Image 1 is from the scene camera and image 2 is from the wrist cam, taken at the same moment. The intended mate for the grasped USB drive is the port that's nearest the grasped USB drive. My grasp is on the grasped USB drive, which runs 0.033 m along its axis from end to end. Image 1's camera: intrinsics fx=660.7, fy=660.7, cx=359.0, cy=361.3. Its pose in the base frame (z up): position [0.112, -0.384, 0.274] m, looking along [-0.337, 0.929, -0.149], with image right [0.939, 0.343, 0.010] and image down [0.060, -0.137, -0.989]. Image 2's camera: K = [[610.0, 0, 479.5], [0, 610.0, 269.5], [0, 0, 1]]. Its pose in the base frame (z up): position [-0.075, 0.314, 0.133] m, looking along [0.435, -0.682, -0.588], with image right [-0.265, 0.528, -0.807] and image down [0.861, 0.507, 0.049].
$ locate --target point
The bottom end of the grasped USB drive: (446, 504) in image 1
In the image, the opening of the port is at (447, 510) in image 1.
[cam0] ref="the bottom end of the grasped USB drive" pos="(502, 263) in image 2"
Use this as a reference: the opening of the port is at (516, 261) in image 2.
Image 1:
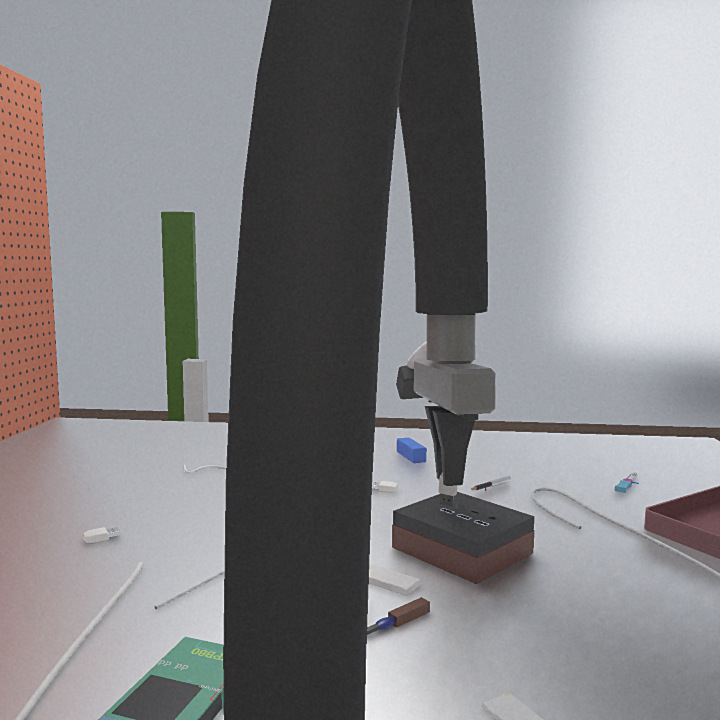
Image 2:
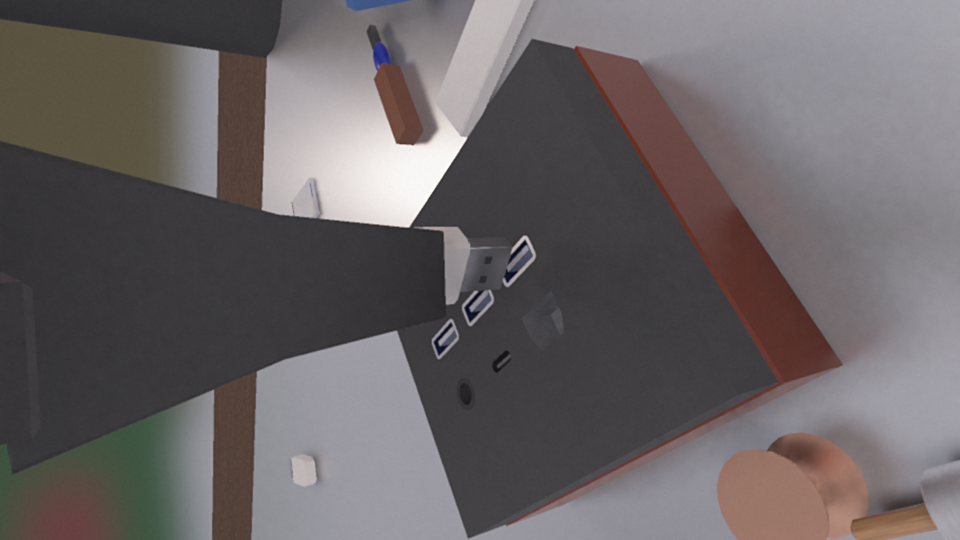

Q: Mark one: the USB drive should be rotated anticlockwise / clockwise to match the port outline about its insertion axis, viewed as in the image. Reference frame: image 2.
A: clockwise
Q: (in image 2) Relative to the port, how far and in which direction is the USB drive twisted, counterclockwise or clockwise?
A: It's twisted 23.7° counterclockwise.
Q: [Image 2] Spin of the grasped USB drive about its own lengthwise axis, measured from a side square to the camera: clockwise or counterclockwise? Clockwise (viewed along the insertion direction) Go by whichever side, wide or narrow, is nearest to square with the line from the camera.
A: clockwise
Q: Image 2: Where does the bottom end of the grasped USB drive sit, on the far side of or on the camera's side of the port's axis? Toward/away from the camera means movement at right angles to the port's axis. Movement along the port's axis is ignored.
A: camera's side
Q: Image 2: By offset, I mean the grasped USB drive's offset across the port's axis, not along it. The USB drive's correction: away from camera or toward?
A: Away from the camera.
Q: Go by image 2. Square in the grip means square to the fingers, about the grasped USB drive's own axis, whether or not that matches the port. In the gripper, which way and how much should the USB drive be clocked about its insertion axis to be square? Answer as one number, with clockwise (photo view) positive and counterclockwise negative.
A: -31.6°
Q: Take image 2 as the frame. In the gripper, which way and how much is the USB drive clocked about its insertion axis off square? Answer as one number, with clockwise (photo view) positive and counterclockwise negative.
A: 31.6°
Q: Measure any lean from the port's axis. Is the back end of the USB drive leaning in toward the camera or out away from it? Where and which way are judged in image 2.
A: away
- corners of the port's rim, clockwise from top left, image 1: (440, 509), (443, 508), (453, 512), (450, 513)
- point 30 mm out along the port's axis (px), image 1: (448, 480)
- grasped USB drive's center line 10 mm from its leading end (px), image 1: (447, 494)
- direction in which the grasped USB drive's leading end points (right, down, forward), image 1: [-0.03, 0.96, 0.28]
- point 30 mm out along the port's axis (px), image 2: (408, 267)
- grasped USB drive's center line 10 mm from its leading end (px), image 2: (464, 265)
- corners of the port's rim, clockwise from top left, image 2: (525, 238), (533, 255), (507, 284), (499, 267)
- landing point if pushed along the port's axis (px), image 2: (522, 262)
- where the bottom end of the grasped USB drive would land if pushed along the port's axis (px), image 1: (446, 510)
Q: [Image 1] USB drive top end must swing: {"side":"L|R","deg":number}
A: {"side":"L","deg":2.4}
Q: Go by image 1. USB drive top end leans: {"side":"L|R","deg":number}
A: {"side":"R","deg":2.4}
